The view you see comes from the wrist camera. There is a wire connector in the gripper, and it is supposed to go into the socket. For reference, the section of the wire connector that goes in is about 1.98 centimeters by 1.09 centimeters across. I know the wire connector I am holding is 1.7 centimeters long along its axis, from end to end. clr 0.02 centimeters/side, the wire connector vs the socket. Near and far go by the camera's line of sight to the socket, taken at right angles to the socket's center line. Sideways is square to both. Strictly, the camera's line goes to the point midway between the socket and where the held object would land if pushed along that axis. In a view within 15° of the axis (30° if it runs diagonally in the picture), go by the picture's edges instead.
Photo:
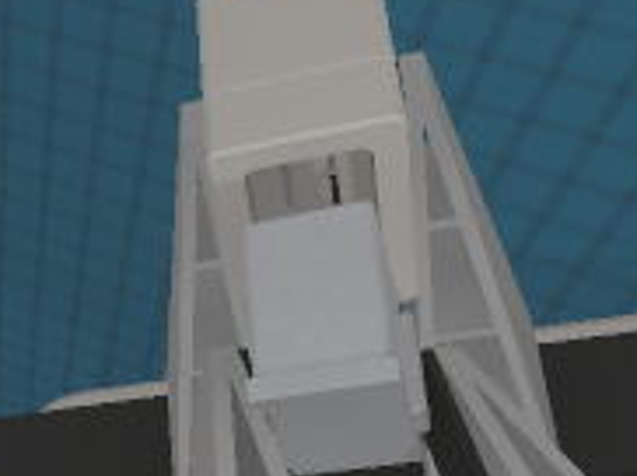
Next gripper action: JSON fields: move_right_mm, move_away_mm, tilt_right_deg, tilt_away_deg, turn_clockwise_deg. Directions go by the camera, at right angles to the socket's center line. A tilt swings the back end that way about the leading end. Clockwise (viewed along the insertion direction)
{"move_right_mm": 0.0, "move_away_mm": 4.8, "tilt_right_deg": 0, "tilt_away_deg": -14, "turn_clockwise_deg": 4}
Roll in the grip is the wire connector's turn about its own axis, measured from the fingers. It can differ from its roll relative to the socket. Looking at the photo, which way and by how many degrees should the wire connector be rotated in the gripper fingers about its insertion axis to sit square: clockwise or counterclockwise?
clockwise, 28.2°
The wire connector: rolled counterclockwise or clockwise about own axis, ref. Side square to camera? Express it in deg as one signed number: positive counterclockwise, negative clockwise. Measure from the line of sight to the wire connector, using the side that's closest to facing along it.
5.6
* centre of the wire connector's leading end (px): [321, 260]
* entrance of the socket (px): [317, 233]
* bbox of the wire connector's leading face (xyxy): [236, 195, 397, 314]
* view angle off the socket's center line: 48.0°
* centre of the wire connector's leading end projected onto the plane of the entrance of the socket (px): [313, 199]
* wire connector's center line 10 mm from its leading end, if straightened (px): [332, 348]
